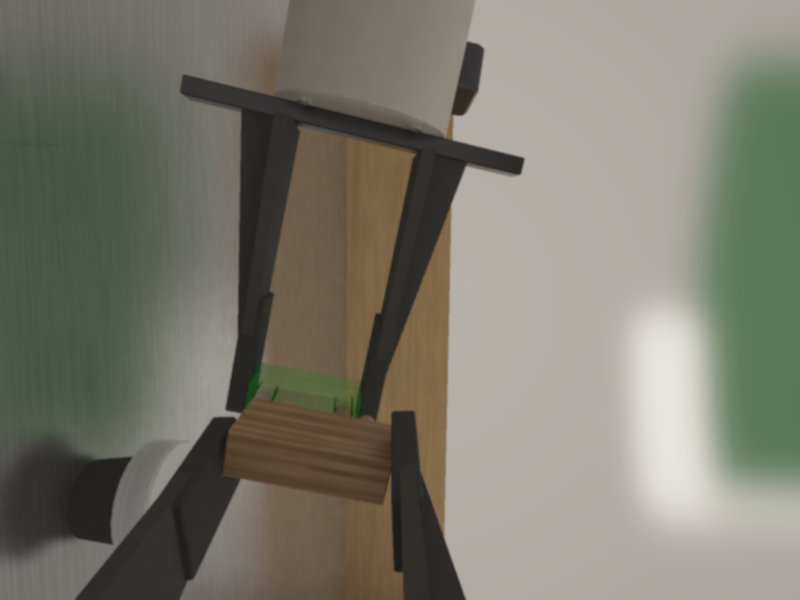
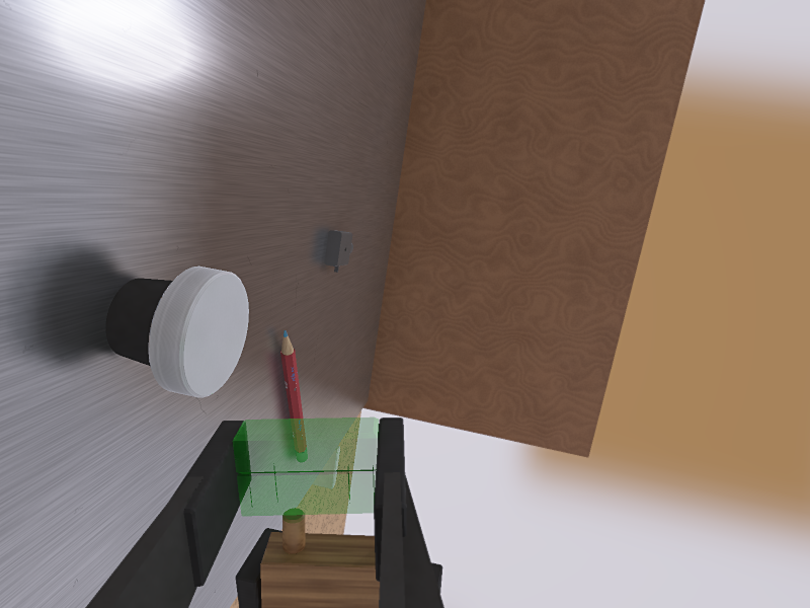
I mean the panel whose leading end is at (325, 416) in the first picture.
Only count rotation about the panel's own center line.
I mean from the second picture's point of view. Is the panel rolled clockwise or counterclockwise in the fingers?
Counterclockwise

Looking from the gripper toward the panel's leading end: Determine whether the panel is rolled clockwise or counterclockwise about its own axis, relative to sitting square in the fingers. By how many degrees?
13.7° clockwise

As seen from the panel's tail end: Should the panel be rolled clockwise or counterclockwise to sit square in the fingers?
Counterclockwise

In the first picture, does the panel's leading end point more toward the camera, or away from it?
Away

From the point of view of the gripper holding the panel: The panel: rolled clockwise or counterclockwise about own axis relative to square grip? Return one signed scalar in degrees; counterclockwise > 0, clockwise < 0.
-13.7
